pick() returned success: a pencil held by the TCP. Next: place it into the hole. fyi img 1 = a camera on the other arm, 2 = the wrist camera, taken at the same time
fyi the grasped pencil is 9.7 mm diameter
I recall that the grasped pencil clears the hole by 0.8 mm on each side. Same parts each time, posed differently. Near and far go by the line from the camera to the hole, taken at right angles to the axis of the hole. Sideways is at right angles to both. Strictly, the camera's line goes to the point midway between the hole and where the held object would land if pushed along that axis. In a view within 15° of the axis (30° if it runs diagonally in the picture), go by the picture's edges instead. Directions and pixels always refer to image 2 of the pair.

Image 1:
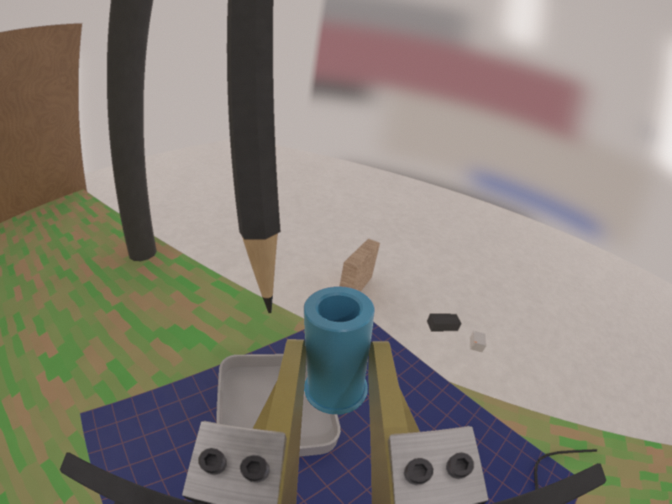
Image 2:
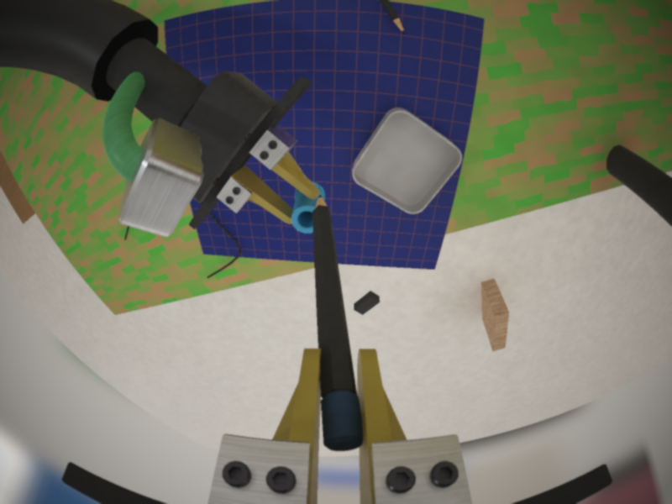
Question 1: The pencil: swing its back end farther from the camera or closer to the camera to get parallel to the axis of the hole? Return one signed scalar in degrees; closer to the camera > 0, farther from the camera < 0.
1
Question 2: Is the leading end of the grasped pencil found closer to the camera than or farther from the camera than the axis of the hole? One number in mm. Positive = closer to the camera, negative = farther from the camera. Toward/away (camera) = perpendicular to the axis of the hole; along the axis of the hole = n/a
17
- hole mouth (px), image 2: (306, 219)
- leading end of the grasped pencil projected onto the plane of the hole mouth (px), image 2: (320, 195)

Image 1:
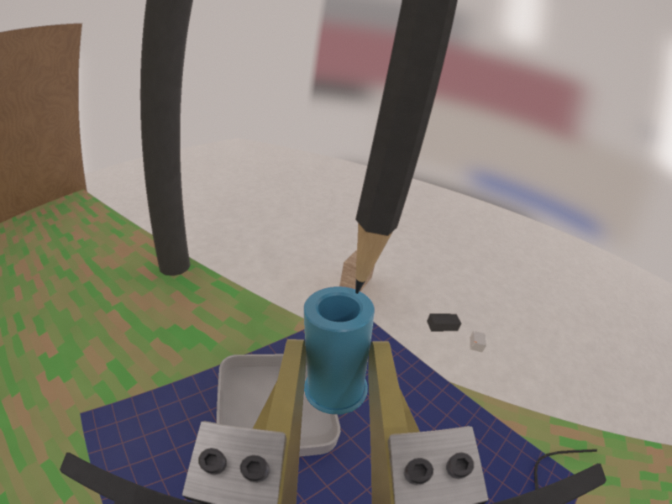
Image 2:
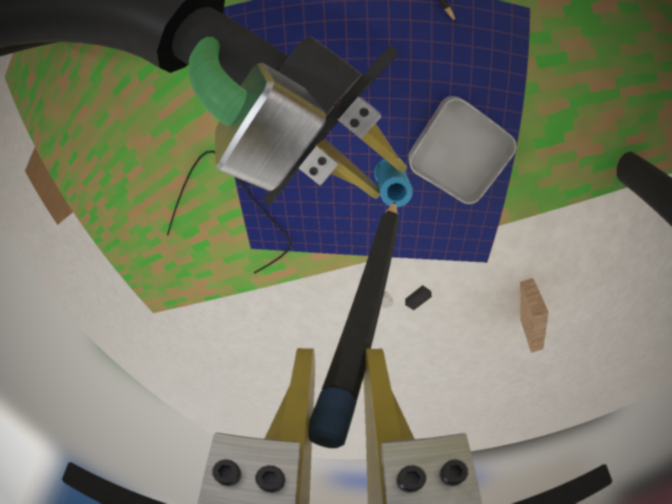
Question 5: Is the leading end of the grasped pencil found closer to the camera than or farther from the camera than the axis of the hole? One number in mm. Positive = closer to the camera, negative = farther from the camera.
-4
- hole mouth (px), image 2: (396, 192)
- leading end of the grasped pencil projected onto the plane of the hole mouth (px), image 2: (393, 200)
